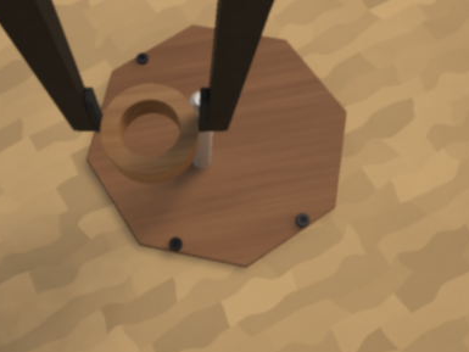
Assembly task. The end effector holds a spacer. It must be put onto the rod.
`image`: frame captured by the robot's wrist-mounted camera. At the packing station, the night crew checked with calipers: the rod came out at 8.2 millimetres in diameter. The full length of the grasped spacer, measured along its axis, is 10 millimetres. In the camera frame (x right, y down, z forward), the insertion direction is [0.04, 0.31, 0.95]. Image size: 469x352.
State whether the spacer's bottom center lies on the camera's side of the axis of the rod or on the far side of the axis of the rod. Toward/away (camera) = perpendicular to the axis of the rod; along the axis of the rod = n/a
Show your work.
Bottom at (152, 140), rod at (202, 99)
Gap along the axis ≈ 0.1 mm
Pushed straight on, it lands at (152, 140)
Its miss has a component of 35.2 px towards the camera
Scale that way ≈ 2.75 px/mm
Offset = 35.2 / 2.75 = 12.8 mm
Answer: camera's side
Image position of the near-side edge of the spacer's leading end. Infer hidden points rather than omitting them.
(156, 183)
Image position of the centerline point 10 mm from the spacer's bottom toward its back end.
(149, 127)
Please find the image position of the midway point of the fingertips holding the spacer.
(151, 125)
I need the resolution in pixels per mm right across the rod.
3.0
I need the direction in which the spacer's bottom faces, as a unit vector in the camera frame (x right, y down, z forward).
[0.04, 0.31, 0.95]
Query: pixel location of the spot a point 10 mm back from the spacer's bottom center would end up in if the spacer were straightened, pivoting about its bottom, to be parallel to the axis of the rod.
(149, 127)
